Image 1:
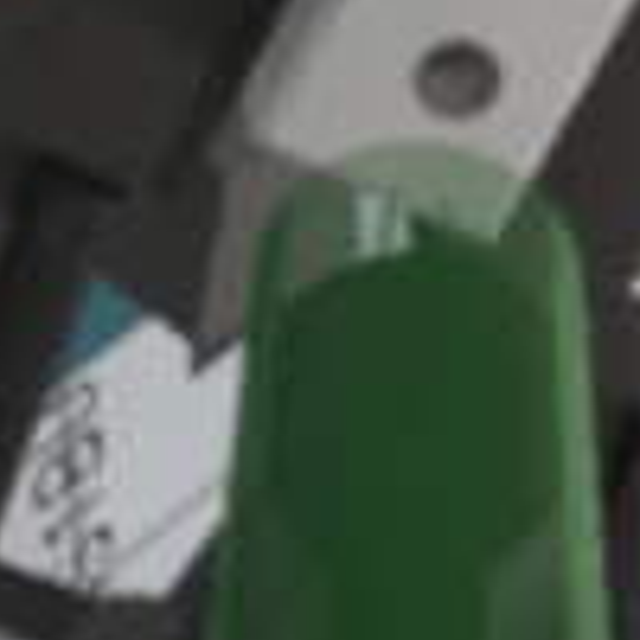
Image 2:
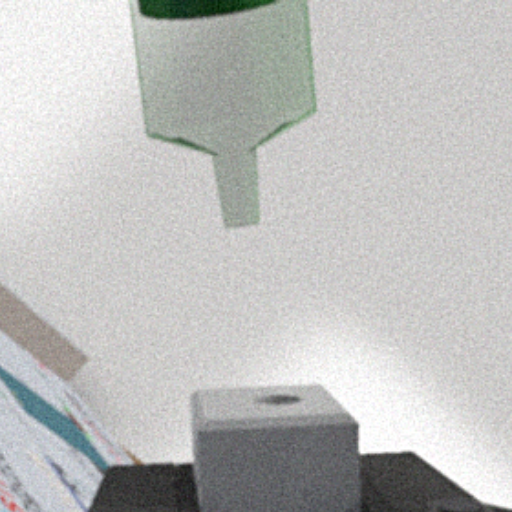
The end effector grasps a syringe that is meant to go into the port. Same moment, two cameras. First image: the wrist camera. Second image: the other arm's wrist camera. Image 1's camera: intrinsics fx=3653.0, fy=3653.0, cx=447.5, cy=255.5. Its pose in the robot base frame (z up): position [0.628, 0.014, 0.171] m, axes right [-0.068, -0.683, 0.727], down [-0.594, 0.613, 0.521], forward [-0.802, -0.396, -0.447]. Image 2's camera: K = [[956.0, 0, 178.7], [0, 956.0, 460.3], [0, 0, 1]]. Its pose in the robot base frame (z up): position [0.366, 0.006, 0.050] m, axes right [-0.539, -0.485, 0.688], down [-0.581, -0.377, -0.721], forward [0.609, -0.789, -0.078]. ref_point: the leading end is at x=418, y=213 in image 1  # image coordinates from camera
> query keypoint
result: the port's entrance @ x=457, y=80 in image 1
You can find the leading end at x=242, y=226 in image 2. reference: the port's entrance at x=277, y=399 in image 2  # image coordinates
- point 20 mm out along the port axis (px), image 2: x=274, y=235
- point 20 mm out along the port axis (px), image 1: x=479, y=214
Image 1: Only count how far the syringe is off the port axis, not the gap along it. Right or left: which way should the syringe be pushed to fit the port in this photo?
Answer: It should be pushed to the right.
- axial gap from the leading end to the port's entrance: 21 mm
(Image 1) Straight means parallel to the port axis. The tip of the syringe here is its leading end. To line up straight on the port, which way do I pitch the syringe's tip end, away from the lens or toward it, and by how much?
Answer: Toward the lens, 3°
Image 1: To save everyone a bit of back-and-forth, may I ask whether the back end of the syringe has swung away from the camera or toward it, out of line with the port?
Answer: Toward
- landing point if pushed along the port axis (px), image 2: x=246, y=402
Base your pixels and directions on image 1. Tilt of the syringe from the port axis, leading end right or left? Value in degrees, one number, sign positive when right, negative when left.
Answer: +4
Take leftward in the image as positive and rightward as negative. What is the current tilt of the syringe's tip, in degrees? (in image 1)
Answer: -4°
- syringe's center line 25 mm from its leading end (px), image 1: x=413, y=396
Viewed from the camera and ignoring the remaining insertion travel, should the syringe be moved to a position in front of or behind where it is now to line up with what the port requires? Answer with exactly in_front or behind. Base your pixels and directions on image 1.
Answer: behind
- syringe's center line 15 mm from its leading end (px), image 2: x=227, y=92
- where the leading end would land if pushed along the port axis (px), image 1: x=399, y=70
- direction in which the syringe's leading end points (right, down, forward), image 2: [0.13, 0.96, 0.25]
